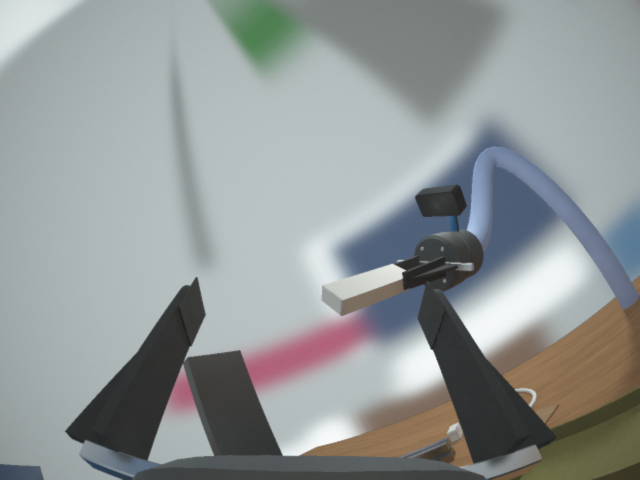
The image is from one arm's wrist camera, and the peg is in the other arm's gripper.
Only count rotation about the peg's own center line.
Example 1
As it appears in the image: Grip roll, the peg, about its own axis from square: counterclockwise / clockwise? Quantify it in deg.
clockwise, 19°
